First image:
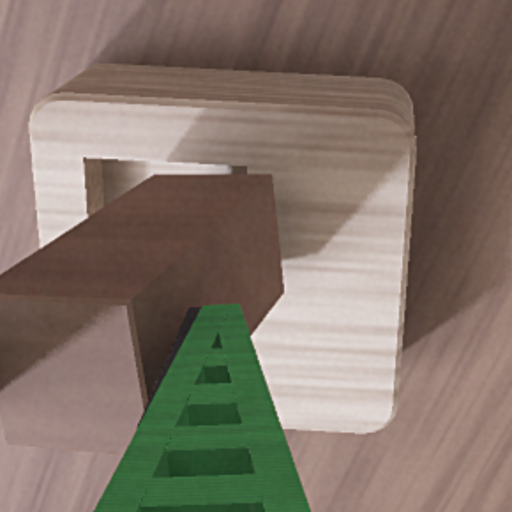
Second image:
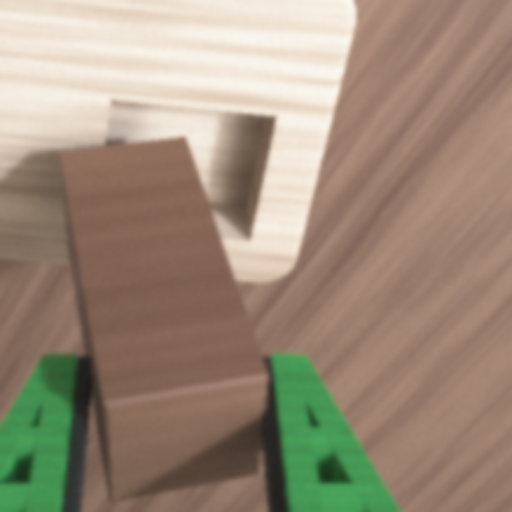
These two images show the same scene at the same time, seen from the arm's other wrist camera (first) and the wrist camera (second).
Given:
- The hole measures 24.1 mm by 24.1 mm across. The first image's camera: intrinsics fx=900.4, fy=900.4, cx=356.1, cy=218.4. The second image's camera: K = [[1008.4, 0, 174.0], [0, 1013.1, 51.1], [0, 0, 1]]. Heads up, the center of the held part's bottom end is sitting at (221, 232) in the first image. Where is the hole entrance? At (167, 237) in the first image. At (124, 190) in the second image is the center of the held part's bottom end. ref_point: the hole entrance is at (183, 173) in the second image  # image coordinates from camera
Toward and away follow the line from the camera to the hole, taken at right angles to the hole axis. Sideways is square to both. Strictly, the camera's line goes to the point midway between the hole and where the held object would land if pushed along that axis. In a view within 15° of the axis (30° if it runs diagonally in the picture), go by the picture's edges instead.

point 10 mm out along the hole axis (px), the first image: (151, 265)
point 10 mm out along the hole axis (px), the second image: (184, 218)
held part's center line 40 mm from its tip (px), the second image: (180, 419)
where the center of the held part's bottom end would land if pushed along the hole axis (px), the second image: (125, 180)
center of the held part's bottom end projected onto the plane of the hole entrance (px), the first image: (223, 226)
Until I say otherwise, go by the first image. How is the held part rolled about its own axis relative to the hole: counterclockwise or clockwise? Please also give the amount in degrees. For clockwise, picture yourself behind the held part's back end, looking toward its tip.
counterclockwise, 7°
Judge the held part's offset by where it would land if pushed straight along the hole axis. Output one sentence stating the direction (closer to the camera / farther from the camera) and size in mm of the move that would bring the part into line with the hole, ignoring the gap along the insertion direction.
Move it 6 mm farther from the camera.
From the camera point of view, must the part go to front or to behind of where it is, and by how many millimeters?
To behind, 6 mm
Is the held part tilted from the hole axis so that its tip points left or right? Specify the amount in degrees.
right, 11°
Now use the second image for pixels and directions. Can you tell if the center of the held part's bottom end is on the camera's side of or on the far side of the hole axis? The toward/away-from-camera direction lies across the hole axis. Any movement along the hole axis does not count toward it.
far side
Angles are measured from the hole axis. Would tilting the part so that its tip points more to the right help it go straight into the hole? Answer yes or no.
yes
